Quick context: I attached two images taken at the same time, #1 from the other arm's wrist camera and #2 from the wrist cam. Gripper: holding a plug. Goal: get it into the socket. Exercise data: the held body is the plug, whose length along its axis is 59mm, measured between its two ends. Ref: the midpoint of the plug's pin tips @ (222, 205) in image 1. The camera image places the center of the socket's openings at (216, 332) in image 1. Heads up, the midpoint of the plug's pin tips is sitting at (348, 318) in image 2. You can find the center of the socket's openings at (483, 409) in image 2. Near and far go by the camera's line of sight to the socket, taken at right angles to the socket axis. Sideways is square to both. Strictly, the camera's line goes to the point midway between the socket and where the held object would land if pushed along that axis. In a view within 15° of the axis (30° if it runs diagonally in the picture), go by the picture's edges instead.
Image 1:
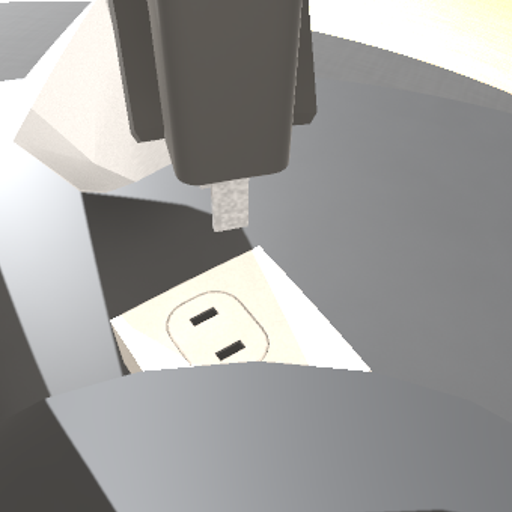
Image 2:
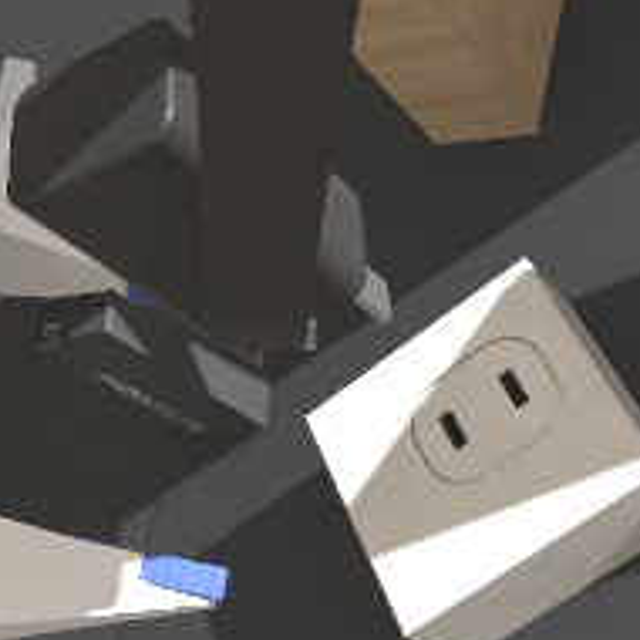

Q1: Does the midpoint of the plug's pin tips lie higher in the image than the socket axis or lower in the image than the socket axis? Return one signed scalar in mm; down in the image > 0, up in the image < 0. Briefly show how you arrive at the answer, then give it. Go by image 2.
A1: Tip at (348, 318), socket at (483, 409)
Gap along the axis ≈ 44.2 mm
Pushed straight in, it lands at (479, 420)
Its miss has a component of 11.1 px down in the image
Scale that way ≈ 5.83 px/mm
Offset = 11.1 / 5.83 = 1.9 mm
Answer: 1.9
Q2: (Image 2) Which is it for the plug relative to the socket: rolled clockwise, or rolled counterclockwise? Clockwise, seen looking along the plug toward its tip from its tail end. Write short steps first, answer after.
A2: Across its tip, its midline runs from (307, 333) to (390, 302)
Matched to the socket, that would run from (311, 346) to (386, 289)
So it's rolled about 19° clockwise
Answer: Clockwise
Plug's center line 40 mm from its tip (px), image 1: (216, 12)
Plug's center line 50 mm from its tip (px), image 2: (132, 148)
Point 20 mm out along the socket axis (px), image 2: (429, 366)
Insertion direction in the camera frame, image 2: [0.57, 0.39, 0.72]
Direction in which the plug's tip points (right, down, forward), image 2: [0.58, 0.40, 0.71]
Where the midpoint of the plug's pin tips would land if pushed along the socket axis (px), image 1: (225, 334)
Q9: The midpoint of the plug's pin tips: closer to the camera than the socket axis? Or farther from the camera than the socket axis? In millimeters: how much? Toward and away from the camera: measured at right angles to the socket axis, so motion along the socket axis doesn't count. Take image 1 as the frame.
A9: Closer, 0.5 mm
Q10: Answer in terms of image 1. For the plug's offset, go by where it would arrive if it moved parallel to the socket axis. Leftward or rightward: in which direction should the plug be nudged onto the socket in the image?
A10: Leftward
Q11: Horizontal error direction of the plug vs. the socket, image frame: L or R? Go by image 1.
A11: R
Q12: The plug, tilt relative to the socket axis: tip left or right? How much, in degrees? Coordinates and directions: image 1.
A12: Right, 1 deg
